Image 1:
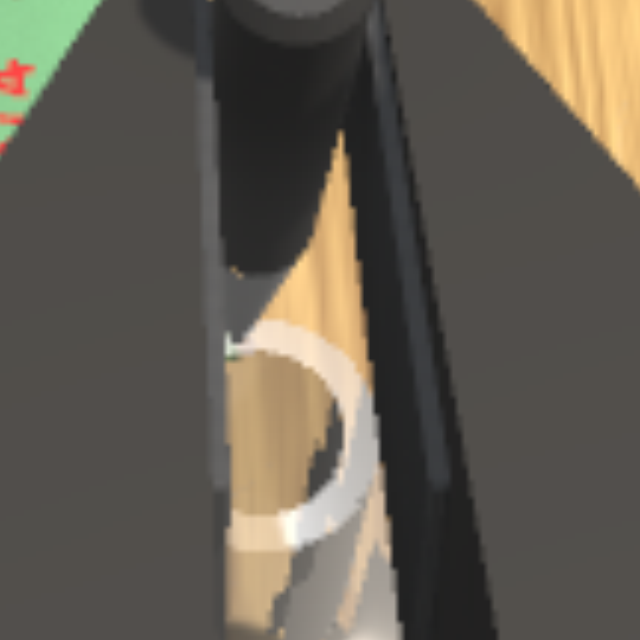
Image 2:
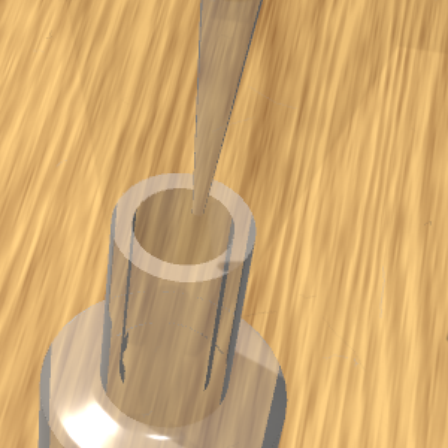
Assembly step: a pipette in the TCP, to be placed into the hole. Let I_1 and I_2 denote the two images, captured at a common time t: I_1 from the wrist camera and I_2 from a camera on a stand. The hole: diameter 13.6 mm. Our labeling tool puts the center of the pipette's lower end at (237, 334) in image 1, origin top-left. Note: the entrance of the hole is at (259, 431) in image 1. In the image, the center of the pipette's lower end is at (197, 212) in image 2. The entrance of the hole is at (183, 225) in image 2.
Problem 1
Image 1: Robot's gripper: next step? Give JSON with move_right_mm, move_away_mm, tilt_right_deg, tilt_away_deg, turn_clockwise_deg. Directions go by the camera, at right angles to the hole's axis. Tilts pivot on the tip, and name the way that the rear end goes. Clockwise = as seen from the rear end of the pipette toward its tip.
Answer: {"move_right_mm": 2.5, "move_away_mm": -4.3, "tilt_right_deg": -1, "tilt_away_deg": 11, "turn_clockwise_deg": 0}
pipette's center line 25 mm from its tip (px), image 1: (250, 252)
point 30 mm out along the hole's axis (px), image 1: (278, 269)
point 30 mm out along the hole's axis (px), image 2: (204, 62)
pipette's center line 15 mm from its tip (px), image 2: (213, 115)
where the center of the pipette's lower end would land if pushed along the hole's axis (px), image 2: (192, 254)
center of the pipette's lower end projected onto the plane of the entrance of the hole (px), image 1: (233, 376)
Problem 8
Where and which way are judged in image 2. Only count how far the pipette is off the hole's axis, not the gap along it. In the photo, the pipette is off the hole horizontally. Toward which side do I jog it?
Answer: The left side
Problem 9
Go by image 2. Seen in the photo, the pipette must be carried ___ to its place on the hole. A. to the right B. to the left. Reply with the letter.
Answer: B
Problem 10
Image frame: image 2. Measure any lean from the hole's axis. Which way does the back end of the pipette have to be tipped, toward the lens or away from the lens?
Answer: Toward the lens
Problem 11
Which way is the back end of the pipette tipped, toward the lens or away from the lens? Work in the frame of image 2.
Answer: Away from the lens
